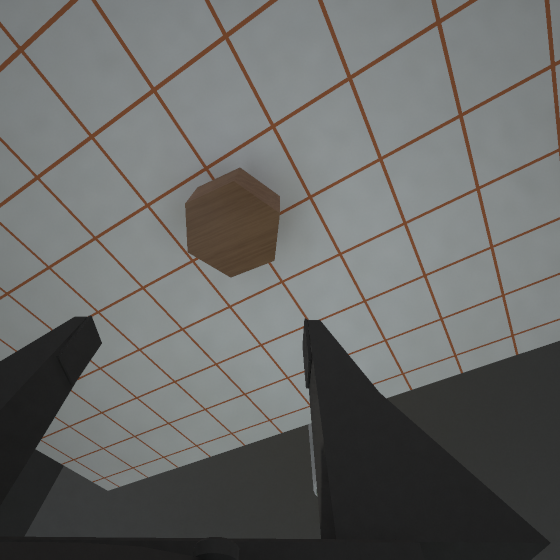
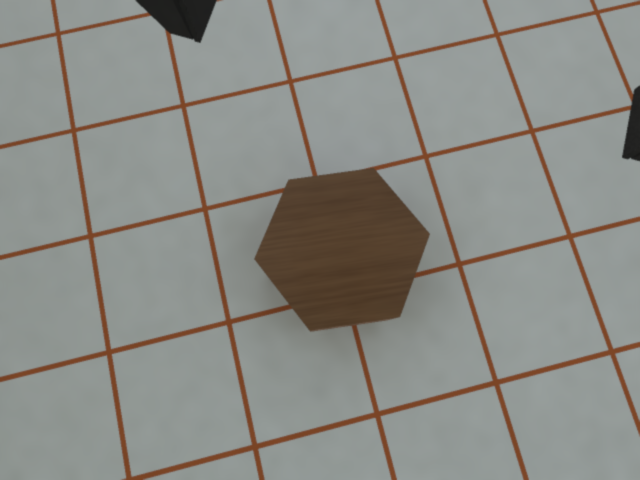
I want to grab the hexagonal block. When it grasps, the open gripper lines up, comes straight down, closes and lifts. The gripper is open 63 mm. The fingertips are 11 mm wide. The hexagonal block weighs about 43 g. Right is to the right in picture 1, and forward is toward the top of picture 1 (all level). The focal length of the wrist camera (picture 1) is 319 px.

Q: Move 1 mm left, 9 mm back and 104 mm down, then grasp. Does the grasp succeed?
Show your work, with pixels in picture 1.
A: Open fingertips: [184, 225] and [289, 226]
Their height above the table: 22 mm
Way in: clear.
The fingers overlap it by 9 mm from their tips.
Width at the pads: 53 mm
Once gripped, the pads press on it about 5° from head-on.
Weight: about 43 g
Center of mass: [235, 223], 1 mm horizontally from the middle of where it's gripped
The pads can hold that.
Answer: Yes
